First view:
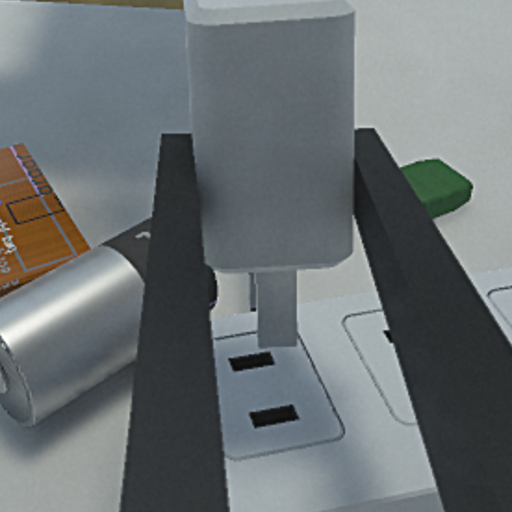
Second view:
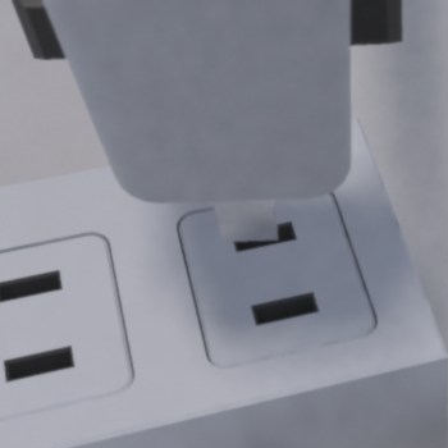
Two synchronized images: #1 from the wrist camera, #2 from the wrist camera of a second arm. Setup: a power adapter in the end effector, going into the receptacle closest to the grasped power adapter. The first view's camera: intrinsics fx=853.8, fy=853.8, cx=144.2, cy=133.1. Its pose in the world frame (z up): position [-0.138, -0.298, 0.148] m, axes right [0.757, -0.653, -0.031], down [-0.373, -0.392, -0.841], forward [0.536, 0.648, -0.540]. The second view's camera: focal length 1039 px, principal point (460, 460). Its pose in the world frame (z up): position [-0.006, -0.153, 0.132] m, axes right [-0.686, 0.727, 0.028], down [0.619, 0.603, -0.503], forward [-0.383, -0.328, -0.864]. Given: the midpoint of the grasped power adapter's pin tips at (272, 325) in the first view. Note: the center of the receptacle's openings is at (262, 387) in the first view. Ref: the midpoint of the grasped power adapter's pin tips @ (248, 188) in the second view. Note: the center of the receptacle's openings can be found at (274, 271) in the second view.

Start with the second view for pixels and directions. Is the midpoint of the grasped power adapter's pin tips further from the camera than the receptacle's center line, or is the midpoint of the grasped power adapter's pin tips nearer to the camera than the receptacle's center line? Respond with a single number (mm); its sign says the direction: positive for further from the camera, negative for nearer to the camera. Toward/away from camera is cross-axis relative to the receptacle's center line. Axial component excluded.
0
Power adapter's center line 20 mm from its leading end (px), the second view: (228, 80)
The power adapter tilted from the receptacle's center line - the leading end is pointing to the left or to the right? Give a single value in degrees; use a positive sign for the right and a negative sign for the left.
-1
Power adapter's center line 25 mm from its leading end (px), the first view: (268, 189)
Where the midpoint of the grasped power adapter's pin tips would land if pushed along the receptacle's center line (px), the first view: (268, 386)
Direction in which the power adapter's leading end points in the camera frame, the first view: [0.07, 0.94, 0.33]
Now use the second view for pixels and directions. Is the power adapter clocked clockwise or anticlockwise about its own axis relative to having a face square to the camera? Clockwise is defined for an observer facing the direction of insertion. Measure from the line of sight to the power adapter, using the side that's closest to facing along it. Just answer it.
Clockwise
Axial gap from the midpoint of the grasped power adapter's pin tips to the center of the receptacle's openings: 15 mm
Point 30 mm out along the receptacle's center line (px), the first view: (270, 260)
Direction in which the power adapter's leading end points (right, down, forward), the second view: [-0.09, 0.29, 0.95]
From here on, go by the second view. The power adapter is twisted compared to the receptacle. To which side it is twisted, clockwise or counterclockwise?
Clockwise
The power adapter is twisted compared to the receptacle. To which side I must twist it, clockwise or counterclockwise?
Counterclockwise
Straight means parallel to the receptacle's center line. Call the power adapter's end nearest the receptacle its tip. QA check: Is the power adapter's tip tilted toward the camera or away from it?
The tip is tilted 14° away from the camera.
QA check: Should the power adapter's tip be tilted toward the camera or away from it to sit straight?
The tip should be tilted 14° toward the camera.
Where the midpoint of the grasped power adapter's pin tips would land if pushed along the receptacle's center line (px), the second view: (266, 273)
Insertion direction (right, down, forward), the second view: [-0.03, 0.50, 0.86]
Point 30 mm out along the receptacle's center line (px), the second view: (238, 85)
